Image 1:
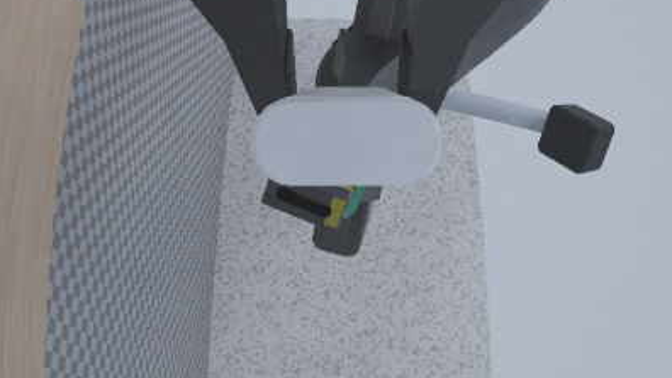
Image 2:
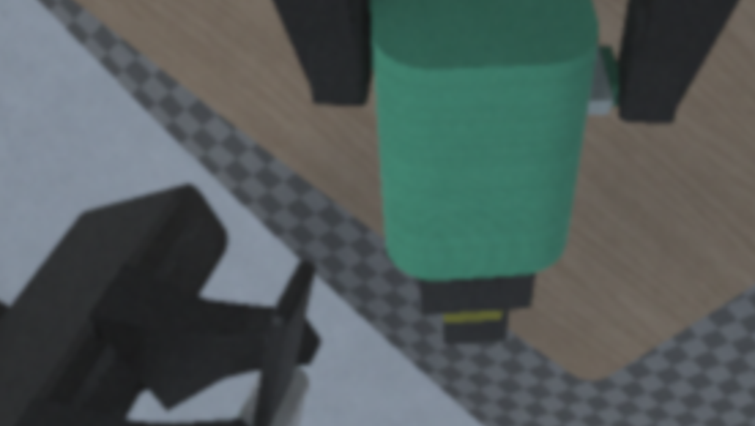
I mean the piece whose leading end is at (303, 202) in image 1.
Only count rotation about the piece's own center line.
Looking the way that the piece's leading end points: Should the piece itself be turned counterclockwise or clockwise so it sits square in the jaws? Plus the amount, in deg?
Clockwise, 8°
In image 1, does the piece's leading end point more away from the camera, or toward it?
Toward
